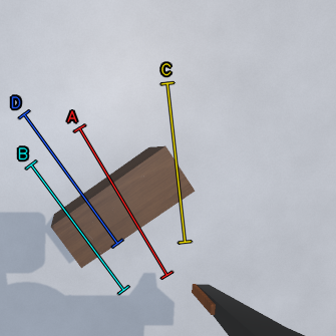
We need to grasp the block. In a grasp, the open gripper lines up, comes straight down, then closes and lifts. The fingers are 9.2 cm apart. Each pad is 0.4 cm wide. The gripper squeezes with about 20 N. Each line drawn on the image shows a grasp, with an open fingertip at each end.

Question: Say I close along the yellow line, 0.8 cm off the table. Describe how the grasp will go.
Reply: A finger catches its edge, and pushes it aside.
